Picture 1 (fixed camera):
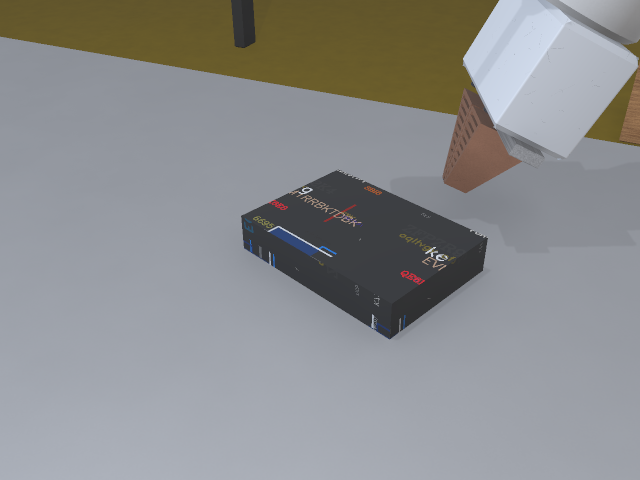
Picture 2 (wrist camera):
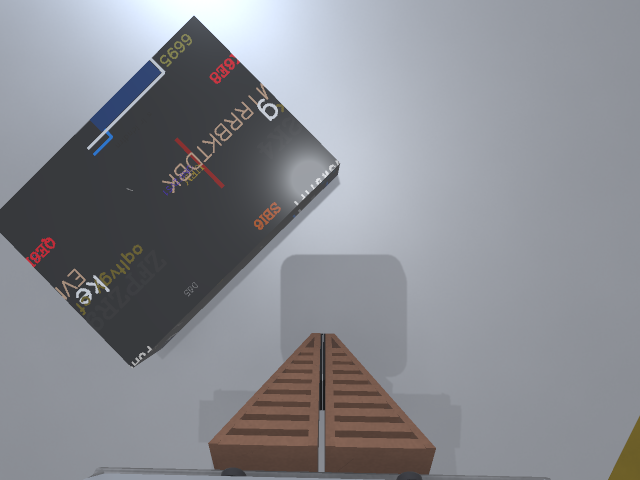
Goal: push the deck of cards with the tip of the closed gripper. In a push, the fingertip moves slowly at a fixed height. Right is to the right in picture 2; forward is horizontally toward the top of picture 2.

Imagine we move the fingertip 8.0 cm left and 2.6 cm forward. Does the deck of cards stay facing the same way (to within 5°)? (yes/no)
no

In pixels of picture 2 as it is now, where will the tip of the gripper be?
[94, 273]

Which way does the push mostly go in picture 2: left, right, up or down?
left

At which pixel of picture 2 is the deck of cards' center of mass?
[176, 196]

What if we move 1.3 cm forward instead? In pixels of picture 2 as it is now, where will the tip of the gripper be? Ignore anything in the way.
[322, 311]

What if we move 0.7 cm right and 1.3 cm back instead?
[343, 386]
